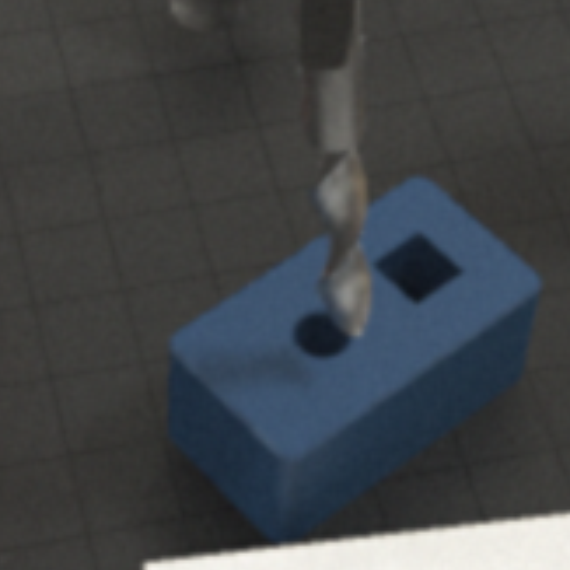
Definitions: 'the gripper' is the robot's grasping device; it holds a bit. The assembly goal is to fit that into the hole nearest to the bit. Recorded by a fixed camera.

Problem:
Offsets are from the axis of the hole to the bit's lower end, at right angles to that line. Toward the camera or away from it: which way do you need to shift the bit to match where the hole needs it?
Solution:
Away

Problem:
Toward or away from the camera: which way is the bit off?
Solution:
Toward the camera

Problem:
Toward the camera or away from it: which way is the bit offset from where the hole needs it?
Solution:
Toward

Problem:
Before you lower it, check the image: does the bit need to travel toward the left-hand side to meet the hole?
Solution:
Yes

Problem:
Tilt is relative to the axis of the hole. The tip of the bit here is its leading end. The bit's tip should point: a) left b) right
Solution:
a
